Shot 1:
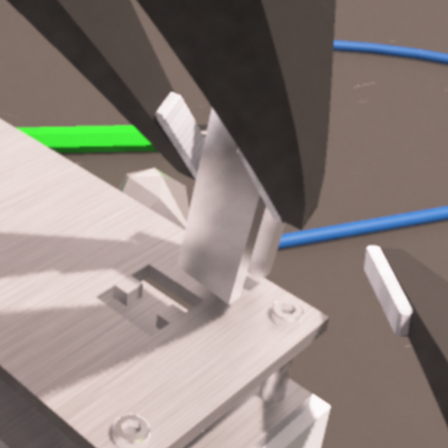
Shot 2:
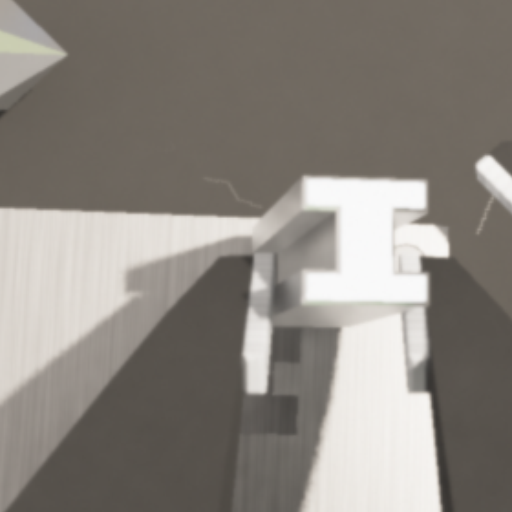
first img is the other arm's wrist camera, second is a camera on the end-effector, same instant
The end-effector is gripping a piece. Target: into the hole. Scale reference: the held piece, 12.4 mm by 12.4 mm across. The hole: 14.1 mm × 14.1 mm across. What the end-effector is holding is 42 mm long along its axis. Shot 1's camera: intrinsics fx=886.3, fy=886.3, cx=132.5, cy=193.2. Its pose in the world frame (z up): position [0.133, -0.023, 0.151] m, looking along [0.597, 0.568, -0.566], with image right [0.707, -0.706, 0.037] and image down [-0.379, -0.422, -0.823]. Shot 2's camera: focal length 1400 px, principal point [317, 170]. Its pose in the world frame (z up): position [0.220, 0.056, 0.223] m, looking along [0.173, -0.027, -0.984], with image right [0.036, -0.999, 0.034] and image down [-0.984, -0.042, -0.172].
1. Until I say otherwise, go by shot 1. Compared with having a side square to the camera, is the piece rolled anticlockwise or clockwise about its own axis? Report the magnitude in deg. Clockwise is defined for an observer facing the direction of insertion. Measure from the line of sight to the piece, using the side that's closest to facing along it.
Clockwise, 29°
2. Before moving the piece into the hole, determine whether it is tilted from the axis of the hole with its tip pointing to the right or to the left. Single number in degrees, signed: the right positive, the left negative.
-6
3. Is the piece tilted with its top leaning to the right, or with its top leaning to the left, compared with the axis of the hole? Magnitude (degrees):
Right, 6°
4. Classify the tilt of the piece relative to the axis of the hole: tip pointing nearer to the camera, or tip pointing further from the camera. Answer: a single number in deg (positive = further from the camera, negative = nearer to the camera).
+5
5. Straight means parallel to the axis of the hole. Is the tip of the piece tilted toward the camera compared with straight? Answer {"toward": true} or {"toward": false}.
{"toward": false}
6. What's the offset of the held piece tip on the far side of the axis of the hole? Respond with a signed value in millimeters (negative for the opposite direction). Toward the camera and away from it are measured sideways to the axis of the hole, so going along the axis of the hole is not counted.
+5.7
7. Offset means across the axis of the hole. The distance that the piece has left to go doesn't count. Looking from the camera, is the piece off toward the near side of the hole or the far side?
Far side
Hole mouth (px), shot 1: [149, 298]
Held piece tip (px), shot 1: [223, 271]
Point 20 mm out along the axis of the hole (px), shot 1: [155, 209]
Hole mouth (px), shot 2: [243, 377]
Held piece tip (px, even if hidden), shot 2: [300, 277]
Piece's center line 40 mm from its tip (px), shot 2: [362, 243]
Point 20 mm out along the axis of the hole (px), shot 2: [240, 372]
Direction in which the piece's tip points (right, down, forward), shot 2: [-0.16, 0.16, 0.97]
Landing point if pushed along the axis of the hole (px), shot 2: [299, 280]
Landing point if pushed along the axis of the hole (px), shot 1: [221, 285]
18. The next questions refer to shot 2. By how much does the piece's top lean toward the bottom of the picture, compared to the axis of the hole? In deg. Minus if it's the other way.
+1
